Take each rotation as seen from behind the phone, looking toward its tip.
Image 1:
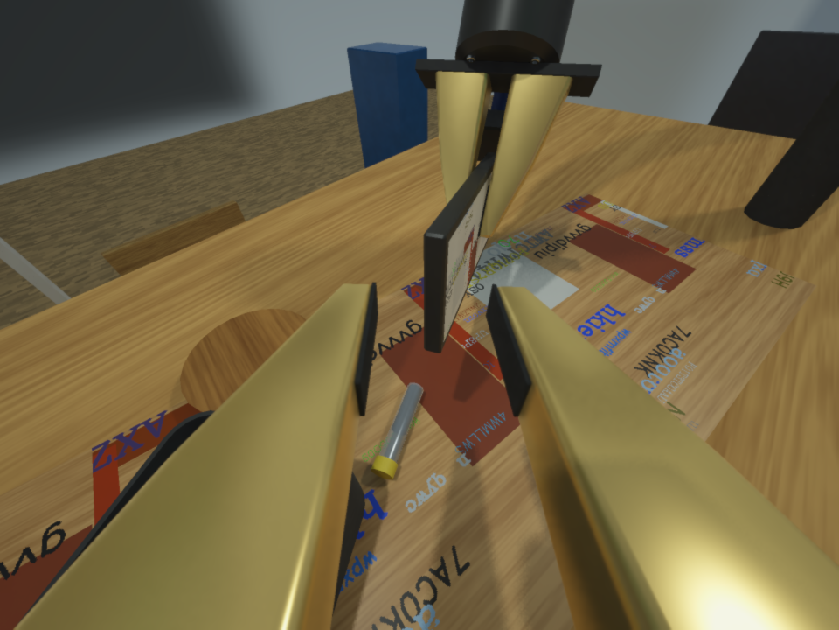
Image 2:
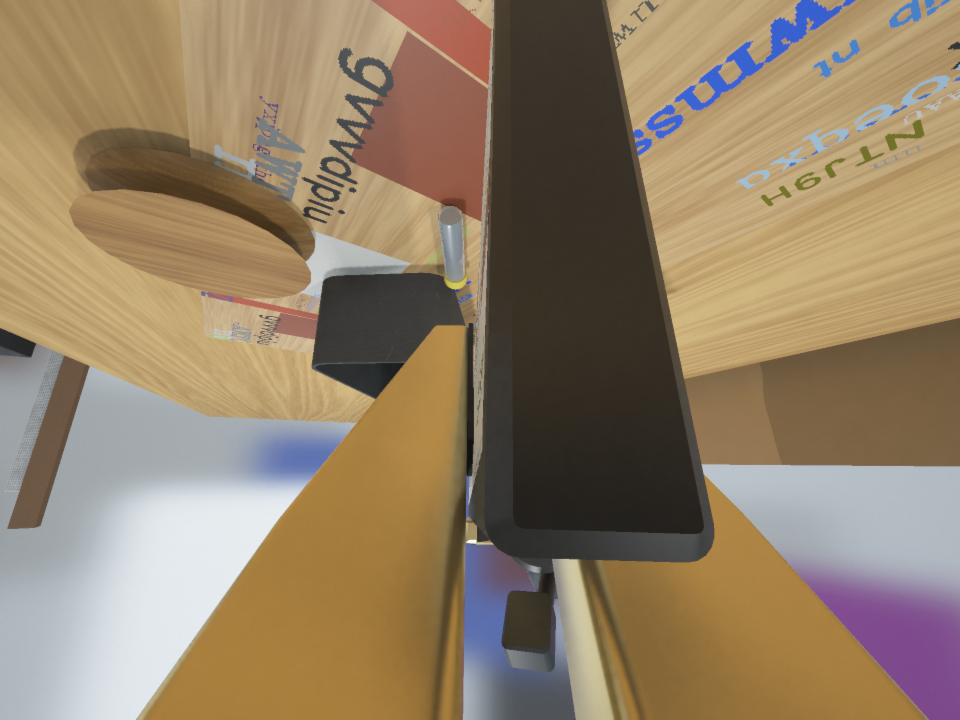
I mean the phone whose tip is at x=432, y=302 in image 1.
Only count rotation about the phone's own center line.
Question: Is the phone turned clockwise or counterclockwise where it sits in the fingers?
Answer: clockwise
